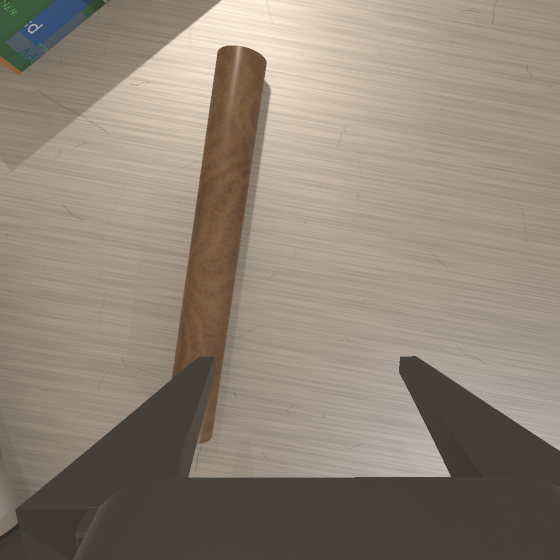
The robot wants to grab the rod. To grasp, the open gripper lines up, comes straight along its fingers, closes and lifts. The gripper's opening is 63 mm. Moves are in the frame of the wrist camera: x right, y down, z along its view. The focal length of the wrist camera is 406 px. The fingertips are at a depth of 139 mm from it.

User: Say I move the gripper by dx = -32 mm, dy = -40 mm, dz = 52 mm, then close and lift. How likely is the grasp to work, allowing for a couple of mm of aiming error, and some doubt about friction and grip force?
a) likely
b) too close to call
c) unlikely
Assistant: a

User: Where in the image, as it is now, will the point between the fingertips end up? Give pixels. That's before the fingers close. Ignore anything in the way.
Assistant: [232, 256]

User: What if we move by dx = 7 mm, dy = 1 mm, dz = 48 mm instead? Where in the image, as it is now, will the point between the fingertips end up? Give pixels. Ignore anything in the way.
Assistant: [314, 343]

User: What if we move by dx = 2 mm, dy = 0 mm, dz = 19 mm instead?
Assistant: [308, 353]
